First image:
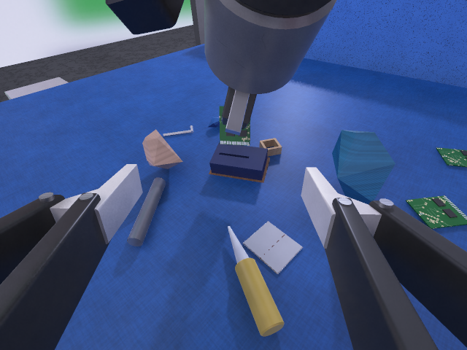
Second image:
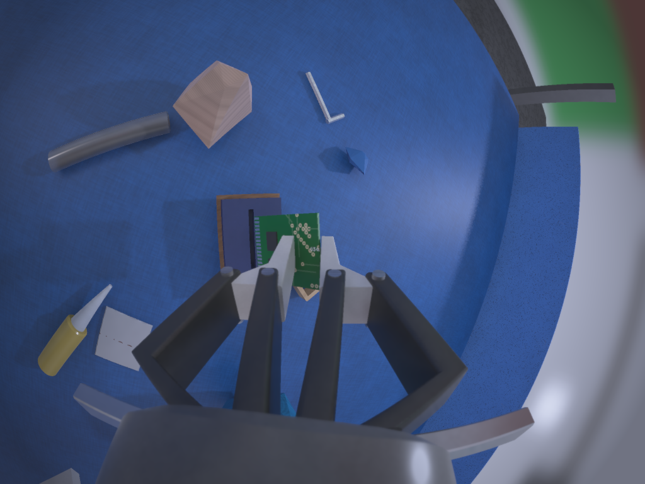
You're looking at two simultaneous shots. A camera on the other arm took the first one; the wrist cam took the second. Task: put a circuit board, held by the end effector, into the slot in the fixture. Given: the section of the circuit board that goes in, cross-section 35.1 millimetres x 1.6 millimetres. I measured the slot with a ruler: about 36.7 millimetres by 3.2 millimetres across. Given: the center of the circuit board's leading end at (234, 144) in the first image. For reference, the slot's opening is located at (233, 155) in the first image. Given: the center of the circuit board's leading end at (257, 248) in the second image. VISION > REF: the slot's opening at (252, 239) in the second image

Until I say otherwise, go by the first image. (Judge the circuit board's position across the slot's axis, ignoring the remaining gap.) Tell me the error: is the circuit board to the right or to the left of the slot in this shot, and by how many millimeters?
To the right, 2.3 millimeters

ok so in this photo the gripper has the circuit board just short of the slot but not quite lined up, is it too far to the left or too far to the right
too far to the right

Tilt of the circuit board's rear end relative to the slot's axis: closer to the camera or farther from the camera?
farther

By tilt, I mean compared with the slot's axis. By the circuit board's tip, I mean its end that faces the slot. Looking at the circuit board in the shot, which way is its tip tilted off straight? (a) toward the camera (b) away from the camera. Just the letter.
a

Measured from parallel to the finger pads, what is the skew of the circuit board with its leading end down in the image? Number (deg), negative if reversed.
56

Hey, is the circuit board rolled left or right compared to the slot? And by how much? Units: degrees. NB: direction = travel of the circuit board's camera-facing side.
0°

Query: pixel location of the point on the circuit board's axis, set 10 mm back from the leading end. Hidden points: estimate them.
(234, 136)

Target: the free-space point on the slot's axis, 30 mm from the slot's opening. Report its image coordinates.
(231, 135)

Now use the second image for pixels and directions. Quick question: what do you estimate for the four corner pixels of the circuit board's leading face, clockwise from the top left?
(253, 216), (256, 216), (261, 279), (259, 279)

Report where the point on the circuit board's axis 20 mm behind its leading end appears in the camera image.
(283, 250)

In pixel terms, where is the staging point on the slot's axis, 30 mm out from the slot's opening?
(261, 248)

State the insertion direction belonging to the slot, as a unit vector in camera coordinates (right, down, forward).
[-0.41, -0.17, 0.89]

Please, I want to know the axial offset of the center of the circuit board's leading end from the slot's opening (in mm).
17.3

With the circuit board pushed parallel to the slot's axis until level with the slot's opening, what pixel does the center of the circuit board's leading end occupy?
(252, 243)

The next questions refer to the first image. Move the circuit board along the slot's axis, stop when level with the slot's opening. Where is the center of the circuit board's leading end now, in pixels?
(235, 155)
